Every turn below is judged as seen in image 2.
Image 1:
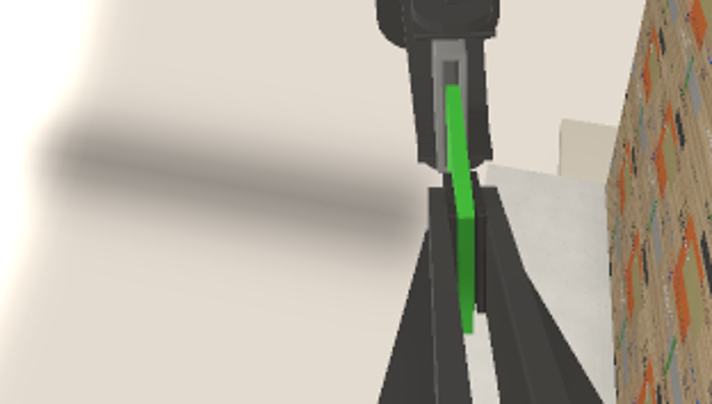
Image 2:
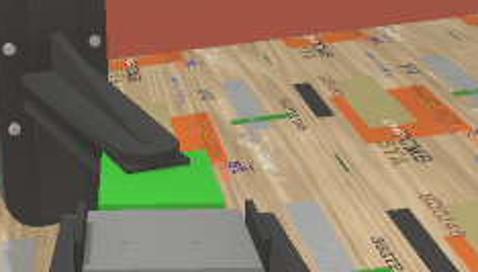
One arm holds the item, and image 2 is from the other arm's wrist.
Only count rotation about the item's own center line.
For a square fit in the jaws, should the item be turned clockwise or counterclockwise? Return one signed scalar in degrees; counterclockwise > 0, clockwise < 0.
1

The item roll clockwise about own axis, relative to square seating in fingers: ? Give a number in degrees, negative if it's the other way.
1
